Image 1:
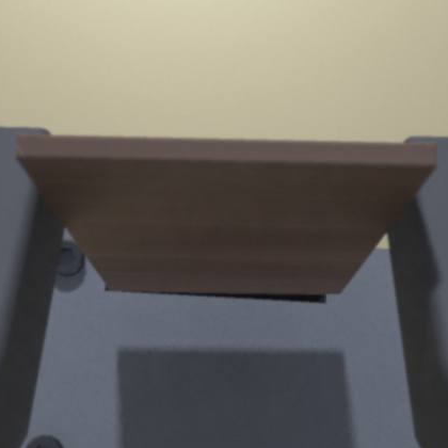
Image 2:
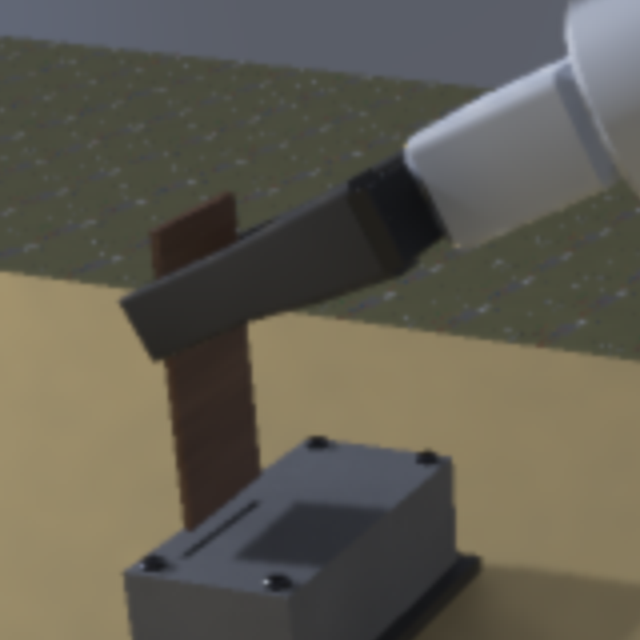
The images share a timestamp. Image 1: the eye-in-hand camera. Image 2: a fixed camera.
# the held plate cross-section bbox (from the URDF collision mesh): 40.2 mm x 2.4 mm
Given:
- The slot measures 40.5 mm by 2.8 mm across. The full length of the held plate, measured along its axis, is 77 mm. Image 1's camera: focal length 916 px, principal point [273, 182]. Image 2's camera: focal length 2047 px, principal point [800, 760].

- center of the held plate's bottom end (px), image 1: [226, 286]
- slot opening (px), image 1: [216, 289]
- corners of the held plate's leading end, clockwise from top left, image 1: [111, 277], [339, 281], [339, 294], [110, 291]
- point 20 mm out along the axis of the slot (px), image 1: [215, 269]
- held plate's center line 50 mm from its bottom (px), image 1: [227, 217]
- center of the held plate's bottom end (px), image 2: [224, 502]
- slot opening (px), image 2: [222, 528]
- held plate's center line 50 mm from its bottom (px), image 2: [204, 317]
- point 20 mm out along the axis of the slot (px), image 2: [214, 457]
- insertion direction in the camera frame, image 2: [-0.04, 0.87, 0.49]
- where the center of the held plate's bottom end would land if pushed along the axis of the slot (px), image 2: [226, 526]
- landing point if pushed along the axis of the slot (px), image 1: [226, 292]
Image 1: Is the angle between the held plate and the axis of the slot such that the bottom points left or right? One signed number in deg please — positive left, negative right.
0
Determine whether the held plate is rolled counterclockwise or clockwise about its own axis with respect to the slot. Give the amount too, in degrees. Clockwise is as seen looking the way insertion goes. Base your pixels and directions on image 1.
counterclockwise, 2 degrees
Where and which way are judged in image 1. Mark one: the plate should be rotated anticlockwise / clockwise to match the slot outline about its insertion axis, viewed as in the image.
clockwise
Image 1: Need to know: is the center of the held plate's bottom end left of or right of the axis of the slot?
right
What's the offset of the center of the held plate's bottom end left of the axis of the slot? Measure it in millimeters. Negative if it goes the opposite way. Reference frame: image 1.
-1.8
